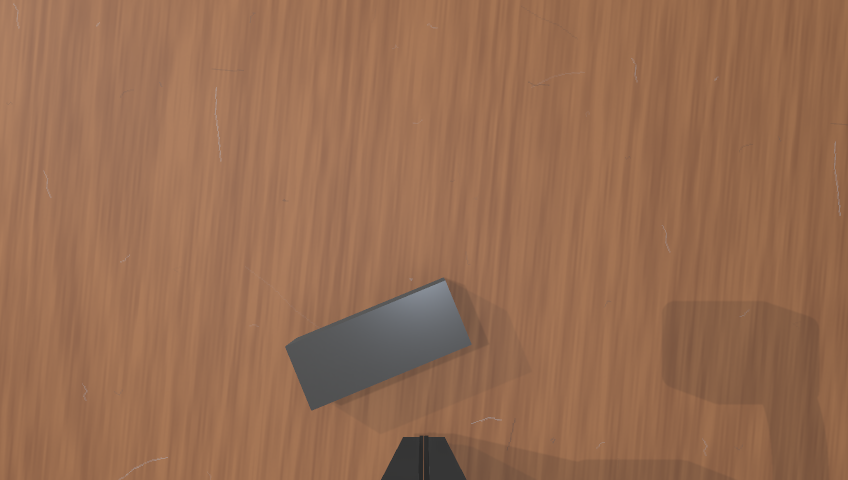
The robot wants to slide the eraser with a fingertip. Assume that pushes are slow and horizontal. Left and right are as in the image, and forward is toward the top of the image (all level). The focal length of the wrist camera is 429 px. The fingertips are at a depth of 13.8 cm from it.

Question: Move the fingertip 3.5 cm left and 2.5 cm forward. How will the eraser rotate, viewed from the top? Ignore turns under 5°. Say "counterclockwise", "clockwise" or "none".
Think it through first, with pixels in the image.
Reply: The push goes from [423, 444] to [315, 368].
In the image, it goes mostly left.
The center of mass is at [380, 341].
The push's line passes below the center of mass.
Pushing left, below the center of mass, turns it clockwise.
Answer: clockwise

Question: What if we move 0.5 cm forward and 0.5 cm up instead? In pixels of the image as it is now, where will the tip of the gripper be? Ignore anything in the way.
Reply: [423, 437]

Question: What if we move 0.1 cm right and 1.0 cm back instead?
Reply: [426, 476]
